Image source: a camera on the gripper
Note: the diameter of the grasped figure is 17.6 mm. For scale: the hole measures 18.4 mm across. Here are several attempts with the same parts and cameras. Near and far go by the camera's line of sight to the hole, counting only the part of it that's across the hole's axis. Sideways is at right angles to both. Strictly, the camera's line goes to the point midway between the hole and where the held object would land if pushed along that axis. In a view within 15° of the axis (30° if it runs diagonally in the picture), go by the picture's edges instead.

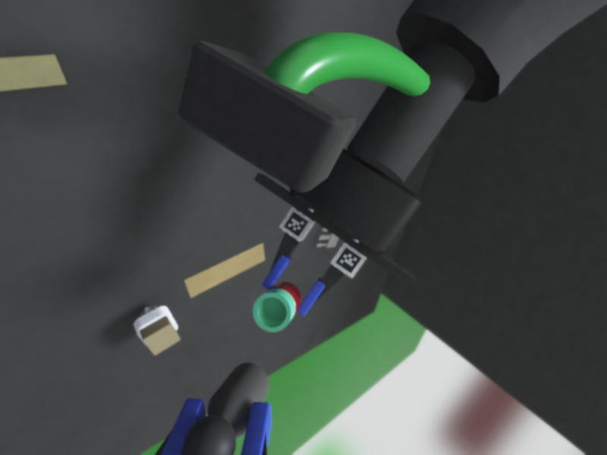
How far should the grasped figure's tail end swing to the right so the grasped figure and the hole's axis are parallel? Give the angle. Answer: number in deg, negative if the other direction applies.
0
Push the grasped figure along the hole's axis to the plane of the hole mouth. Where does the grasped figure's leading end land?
(279, 336)

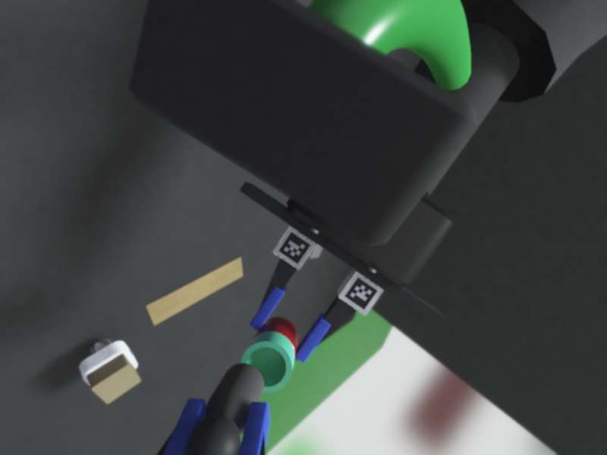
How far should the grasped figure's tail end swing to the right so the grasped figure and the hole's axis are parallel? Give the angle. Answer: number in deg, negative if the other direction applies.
0
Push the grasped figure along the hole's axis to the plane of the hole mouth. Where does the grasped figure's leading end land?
(249, 370)

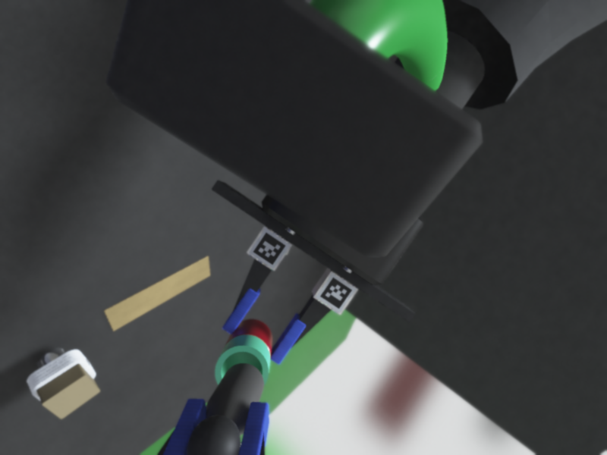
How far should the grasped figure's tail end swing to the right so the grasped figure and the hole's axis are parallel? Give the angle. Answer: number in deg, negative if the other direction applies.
6
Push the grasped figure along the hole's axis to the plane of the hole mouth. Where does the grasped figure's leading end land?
(245, 375)

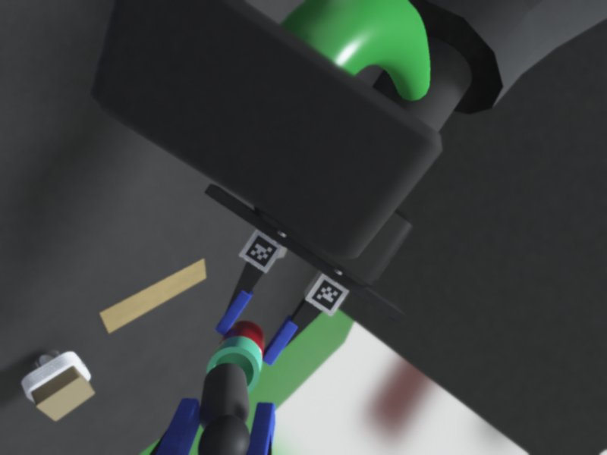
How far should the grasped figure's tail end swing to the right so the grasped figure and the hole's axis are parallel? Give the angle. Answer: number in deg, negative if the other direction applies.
-10
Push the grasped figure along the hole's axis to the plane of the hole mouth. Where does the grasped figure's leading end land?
(228, 372)
